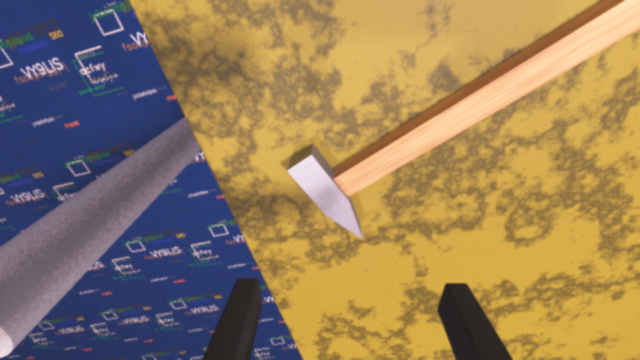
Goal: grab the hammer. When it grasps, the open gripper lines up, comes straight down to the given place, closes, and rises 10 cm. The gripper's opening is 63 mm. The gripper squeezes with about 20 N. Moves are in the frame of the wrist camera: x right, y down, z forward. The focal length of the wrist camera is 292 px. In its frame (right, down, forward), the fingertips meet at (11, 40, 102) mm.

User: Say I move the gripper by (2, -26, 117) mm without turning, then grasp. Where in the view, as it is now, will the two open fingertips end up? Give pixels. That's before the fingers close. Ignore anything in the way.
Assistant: (294, 198) and (378, 200)

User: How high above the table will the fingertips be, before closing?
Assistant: 6 mm

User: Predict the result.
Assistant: It's held firmly, and lifts cleanly.

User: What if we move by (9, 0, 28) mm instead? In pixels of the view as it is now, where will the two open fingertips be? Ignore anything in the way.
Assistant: (292, 269) and (434, 272)

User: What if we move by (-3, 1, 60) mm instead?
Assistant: (277, 252) and (391, 255)

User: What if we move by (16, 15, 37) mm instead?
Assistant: (309, 294) and (441, 298)

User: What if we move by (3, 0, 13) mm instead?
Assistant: (274, 280) and (433, 284)

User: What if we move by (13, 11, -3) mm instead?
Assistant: (296, 328) and (482, 333)

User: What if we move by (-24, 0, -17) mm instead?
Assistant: (167, 315) and (381, 320)
